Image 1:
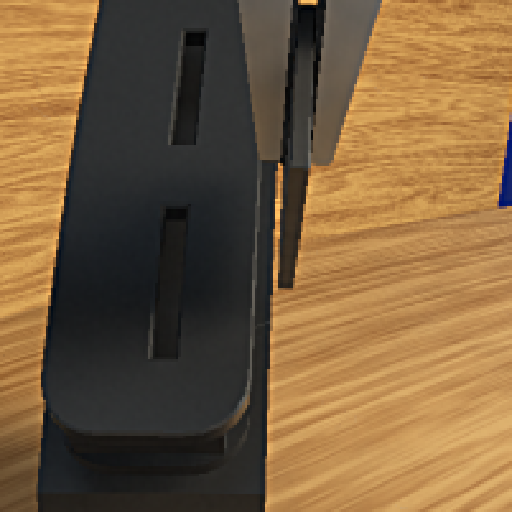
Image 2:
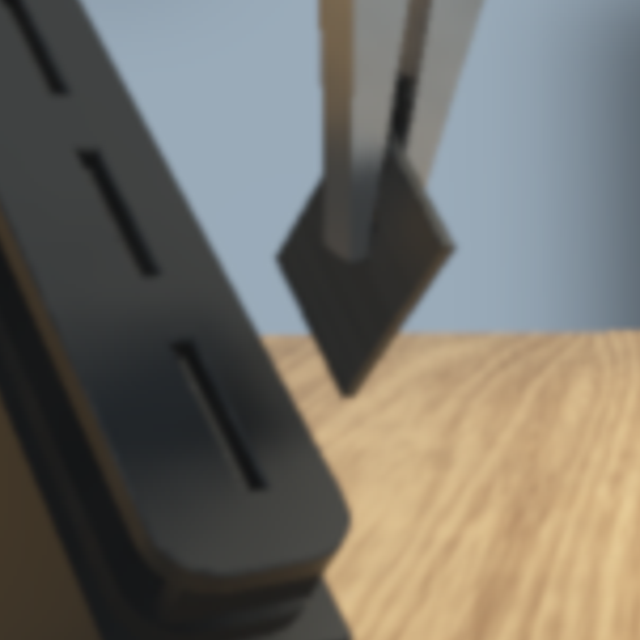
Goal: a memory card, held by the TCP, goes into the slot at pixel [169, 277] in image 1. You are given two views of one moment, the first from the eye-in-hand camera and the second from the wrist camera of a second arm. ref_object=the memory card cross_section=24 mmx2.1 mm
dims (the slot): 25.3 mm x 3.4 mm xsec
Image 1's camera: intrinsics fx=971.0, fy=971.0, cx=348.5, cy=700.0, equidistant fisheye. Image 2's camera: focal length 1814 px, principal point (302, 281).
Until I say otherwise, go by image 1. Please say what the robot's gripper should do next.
Swing the memory card's tail end 5 degrees further from the camera, pivoting on its leading end. Move the memory card 16.5 mm to the left and 7.1 mm nearer to the camera. Then guide it straight in.
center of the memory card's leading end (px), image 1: (288, 213)
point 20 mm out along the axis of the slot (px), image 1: (160, 198)
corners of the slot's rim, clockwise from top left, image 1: (164, 205), (187, 205), (175, 357), (150, 356)
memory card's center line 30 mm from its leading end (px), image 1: (302, 90)
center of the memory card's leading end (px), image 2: (312, 327)
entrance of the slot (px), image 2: (218, 412)
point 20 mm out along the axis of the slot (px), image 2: (268, 309)
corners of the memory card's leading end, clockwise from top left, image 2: (273, 259), (286, 257), (354, 398), (340, 400)
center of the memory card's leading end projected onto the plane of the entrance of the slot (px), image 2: (298, 354)
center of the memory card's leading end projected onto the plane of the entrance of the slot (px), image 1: (285, 235)
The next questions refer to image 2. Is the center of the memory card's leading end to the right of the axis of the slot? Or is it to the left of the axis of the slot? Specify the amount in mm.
right, 6.2 mm
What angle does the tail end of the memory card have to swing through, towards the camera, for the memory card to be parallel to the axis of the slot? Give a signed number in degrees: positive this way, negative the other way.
-4
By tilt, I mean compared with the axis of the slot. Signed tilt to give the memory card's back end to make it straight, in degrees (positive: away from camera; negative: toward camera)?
+4°
